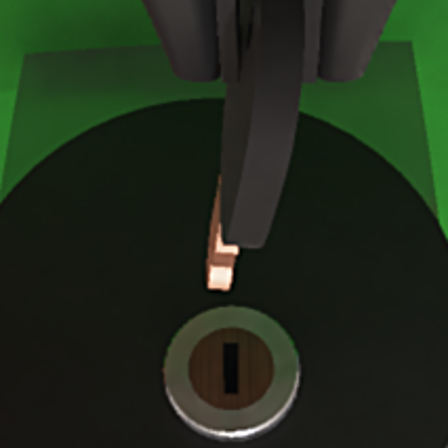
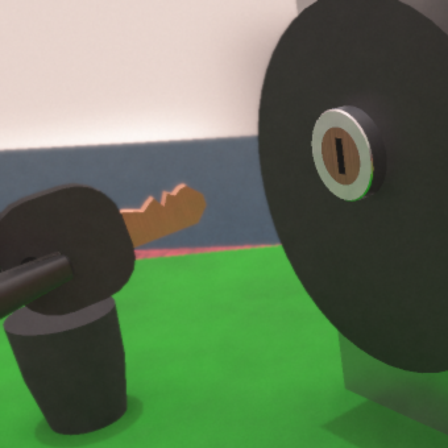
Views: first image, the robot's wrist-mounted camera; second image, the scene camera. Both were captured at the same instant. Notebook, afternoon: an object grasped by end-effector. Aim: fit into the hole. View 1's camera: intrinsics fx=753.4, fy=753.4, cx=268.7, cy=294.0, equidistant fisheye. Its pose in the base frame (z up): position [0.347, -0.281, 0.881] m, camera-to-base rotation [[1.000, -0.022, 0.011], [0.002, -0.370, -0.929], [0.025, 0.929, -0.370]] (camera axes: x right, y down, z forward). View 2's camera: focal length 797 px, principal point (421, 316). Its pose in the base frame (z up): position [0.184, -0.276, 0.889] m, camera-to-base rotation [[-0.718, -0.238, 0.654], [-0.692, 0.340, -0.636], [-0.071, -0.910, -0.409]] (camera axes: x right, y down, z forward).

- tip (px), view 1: (216, 269)
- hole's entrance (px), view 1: (231, 368)
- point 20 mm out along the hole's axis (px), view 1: (224, 330)
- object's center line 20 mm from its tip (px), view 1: (239, 165)
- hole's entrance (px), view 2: (340, 156)
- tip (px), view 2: (202, 198)
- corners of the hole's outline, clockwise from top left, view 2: (334, 137), (341, 138), (345, 174), (339, 173)
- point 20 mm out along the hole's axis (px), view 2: (277, 174)
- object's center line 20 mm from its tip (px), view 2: (116, 231)
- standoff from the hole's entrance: 40.6 mm
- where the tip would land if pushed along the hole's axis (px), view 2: (340, 159)
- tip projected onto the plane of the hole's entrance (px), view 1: (231, 363)
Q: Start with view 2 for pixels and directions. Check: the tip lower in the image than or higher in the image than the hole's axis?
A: lower
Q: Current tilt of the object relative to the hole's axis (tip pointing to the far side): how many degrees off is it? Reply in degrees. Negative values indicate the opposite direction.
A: -12
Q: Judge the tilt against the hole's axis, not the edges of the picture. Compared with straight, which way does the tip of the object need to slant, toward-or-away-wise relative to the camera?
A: Away from the camera
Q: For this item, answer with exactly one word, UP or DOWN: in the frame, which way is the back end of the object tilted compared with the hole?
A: DOWN
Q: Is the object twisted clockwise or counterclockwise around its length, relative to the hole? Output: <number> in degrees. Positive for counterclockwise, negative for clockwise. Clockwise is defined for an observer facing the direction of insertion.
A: -1
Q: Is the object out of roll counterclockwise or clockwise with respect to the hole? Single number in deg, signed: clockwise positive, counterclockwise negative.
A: 1
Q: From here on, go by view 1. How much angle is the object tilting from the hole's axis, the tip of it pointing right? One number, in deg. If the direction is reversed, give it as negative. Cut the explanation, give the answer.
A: -11
